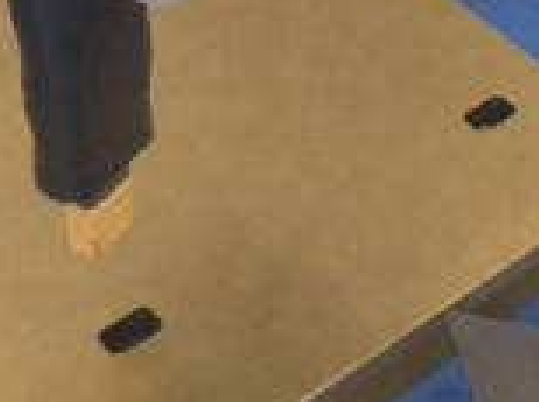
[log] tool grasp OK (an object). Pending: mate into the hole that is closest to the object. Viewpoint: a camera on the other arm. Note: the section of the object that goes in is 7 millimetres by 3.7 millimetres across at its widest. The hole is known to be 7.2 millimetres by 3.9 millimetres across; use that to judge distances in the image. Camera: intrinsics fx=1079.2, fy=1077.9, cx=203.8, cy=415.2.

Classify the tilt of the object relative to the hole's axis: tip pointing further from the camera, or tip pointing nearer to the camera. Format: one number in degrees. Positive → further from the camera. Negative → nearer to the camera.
0
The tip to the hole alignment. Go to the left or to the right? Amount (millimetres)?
right, 2 mm
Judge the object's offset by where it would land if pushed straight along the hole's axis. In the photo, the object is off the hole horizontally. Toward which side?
The left side
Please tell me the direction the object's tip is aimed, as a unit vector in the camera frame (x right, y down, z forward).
[-0.03, 0.51, 0.86]
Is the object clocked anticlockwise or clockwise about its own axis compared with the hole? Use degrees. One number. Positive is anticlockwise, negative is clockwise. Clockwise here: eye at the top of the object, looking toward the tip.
16
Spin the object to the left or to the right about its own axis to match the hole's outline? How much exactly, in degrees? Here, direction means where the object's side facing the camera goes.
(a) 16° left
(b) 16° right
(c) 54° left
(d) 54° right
a
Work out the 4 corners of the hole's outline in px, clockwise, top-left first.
(94, 334), (145, 303), (166, 326), (114, 357)
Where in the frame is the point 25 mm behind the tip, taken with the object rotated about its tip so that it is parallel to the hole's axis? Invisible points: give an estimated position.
(86, 44)
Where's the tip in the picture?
(101, 233)
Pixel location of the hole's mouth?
(130, 330)
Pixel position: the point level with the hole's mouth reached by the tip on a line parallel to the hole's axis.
(106, 299)
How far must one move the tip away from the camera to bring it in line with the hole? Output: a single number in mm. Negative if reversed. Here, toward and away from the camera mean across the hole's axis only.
-5
